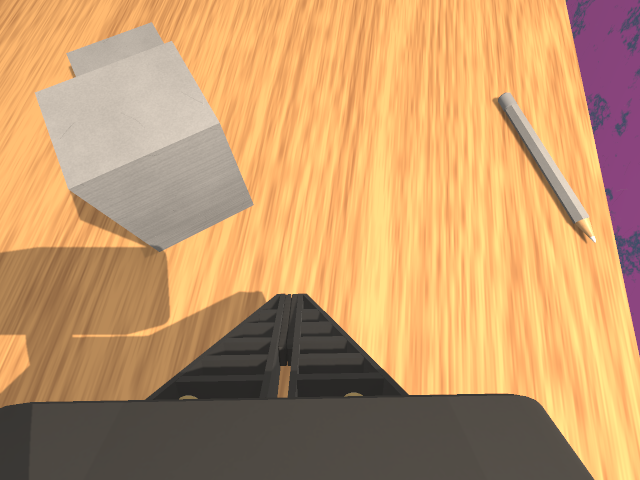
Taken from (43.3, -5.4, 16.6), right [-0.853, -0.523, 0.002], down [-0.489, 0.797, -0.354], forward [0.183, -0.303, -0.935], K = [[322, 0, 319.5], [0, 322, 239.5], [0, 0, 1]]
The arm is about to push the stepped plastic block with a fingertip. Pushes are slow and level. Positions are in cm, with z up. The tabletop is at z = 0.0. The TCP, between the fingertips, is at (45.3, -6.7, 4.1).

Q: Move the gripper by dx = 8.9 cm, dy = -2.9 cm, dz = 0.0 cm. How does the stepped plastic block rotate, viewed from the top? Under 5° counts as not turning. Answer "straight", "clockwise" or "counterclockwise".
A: straight
